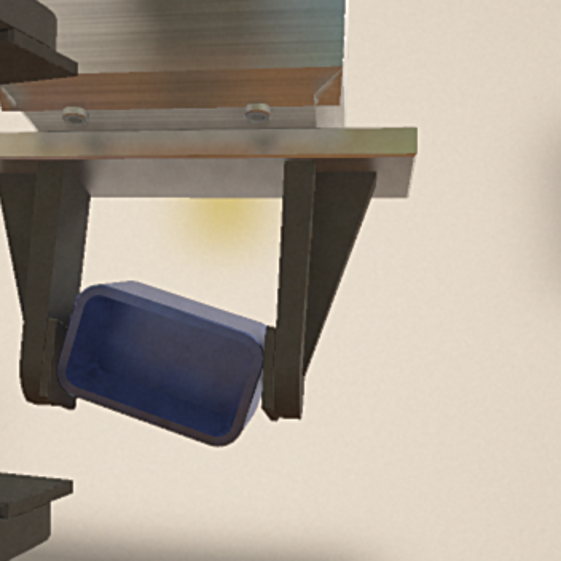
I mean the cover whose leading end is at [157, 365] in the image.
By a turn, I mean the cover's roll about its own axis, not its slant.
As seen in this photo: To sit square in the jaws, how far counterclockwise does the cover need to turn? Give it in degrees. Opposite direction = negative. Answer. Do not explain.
17
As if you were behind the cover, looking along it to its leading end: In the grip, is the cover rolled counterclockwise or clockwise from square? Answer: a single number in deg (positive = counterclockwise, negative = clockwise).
17
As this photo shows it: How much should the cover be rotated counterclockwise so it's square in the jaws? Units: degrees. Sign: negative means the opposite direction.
17
